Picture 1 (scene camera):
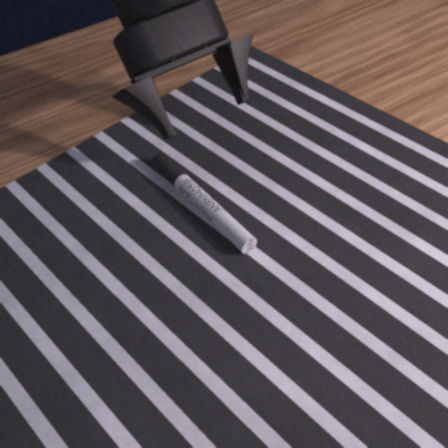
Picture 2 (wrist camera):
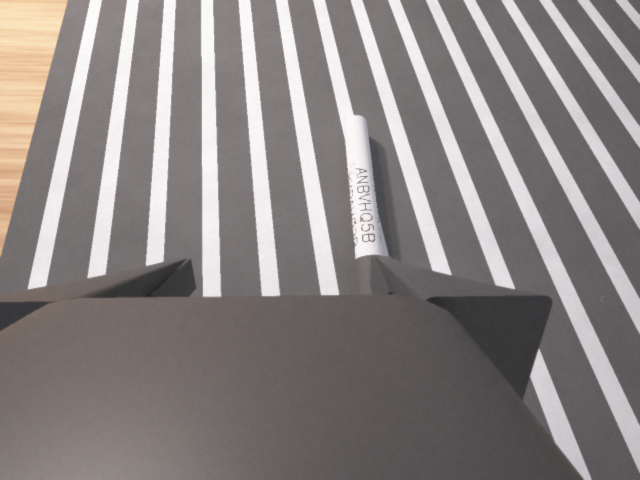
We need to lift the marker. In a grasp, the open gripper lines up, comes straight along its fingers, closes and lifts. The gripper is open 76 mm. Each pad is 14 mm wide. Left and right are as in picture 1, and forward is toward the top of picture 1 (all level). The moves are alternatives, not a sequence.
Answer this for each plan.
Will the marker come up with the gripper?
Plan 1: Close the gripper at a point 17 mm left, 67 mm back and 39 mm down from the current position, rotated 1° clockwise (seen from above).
Yes.
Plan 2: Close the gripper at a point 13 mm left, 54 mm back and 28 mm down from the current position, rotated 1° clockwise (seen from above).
No.
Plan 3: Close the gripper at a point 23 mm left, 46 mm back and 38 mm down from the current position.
Yes.
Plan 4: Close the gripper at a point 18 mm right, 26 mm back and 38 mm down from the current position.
No.
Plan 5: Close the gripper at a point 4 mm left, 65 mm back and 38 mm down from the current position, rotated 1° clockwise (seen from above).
Yes.
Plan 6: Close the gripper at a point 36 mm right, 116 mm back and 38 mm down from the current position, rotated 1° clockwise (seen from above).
Yes.
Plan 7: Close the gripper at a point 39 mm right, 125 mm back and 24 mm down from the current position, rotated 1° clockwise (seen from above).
No.
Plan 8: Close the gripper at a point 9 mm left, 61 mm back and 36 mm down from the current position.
Yes.
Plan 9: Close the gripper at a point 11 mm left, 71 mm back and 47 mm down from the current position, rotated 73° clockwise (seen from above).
No.
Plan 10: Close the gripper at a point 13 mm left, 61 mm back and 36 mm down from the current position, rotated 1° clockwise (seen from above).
Yes.
